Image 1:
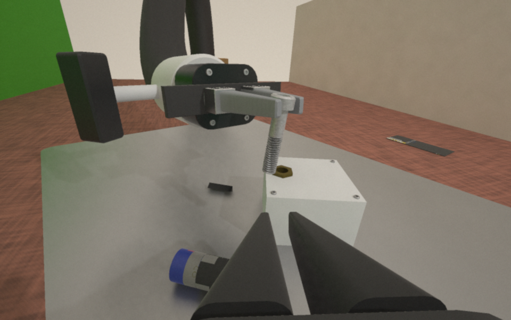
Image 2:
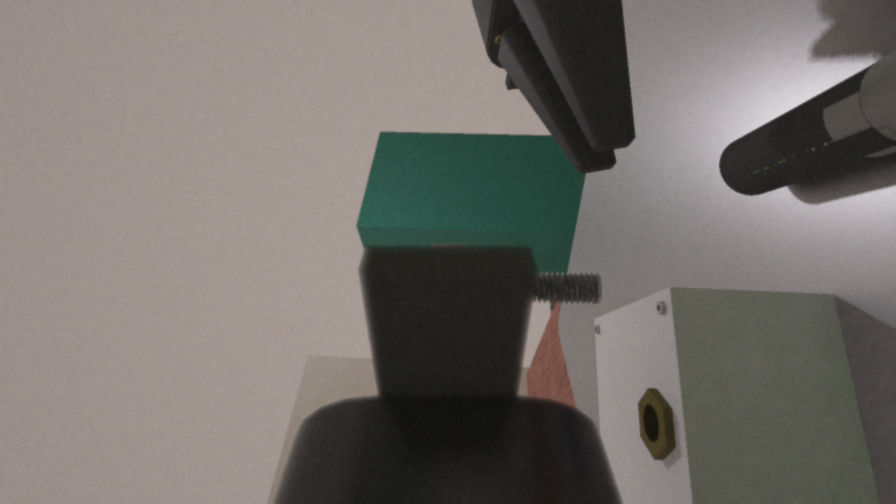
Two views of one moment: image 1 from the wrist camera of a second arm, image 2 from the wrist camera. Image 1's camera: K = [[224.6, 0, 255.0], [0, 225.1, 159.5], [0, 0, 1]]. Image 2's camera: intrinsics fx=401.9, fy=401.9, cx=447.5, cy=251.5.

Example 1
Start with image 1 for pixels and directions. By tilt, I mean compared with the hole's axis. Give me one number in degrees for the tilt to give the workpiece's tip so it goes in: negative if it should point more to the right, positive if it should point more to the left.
-6°
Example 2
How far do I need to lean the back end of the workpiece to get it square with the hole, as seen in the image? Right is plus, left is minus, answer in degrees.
-6°
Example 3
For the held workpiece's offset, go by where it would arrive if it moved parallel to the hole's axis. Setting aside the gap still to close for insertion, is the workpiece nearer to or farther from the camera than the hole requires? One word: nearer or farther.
nearer
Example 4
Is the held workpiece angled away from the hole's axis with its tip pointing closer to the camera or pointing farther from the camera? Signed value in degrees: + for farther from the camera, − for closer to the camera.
-1
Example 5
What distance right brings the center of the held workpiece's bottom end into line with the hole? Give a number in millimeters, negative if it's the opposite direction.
10.5
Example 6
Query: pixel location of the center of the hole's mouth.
[282, 170]
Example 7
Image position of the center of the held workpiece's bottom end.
[268, 171]
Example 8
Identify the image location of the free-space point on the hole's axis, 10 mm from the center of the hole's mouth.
[283, 159]
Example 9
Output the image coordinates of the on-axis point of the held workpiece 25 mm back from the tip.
[275, 137]
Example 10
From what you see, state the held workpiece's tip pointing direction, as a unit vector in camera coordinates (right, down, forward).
[-0.15, 0.90, 0.41]
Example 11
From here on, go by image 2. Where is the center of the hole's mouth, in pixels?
[650, 423]
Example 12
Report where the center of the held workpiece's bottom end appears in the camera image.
[598, 288]
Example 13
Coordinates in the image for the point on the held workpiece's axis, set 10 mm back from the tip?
[564, 287]
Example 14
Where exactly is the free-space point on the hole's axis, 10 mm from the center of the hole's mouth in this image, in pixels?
[617, 420]
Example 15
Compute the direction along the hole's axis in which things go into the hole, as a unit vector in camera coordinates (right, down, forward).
[1.00, 0.04, -0.06]
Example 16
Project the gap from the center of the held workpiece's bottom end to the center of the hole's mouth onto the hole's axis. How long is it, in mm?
18.3 mm
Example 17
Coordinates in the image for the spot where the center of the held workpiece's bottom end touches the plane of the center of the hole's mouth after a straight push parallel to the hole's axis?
[660, 291]
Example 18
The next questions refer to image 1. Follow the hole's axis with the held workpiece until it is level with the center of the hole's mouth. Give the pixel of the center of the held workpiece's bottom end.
[267, 192]
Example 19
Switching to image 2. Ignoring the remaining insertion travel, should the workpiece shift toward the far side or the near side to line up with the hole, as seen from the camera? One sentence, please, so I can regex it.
It should shift toward the far side.
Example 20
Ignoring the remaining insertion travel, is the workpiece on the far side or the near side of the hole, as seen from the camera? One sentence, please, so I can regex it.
It is on the near side.
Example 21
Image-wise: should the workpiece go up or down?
Down
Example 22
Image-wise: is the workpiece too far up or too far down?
Too far up
